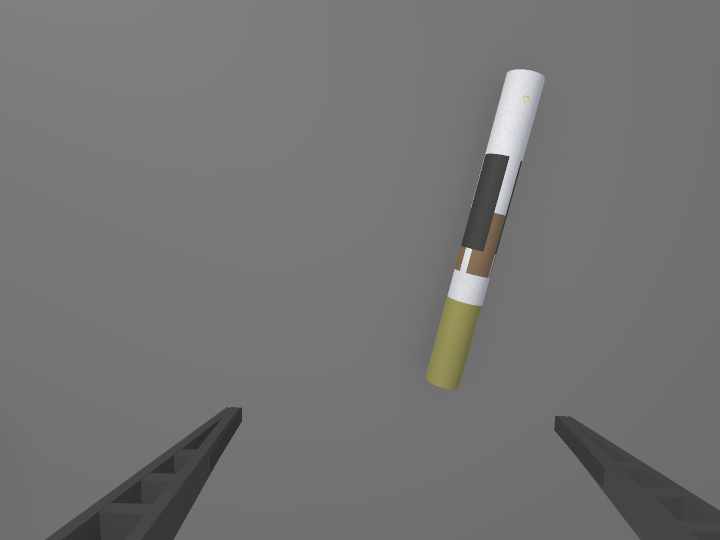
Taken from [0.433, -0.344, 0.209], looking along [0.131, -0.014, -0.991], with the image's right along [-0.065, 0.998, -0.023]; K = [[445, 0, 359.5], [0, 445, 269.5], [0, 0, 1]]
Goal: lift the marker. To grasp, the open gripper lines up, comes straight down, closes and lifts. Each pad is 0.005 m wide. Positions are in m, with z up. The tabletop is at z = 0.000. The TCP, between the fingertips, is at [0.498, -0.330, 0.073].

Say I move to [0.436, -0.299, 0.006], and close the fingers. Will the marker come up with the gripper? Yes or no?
Yes

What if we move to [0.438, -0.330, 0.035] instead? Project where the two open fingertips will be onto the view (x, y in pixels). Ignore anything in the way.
[274, 225] and [532, 230]

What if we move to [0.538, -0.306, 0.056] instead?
[317, 501] and [588, 510]
